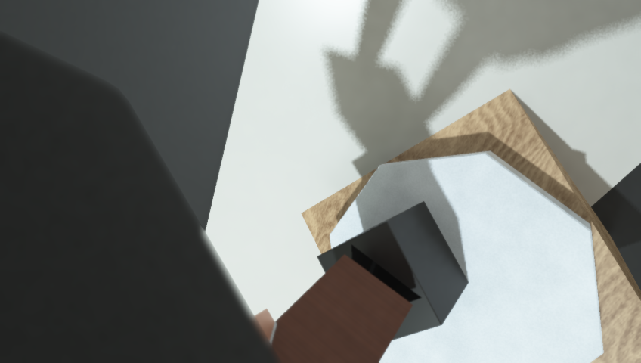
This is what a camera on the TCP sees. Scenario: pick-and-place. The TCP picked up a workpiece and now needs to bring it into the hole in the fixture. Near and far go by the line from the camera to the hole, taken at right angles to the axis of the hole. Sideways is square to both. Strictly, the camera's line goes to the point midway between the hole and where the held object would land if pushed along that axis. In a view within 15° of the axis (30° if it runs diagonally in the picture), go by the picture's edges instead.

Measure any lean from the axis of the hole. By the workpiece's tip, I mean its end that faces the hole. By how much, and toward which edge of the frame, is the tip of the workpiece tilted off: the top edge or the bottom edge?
7.2° toward the top edge

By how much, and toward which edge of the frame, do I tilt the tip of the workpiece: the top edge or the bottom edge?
7.2° toward the bottom edge

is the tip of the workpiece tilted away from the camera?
no

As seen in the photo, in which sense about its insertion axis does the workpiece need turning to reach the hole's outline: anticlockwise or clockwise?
anticlockwise

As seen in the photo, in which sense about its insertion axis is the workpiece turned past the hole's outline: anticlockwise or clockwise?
clockwise
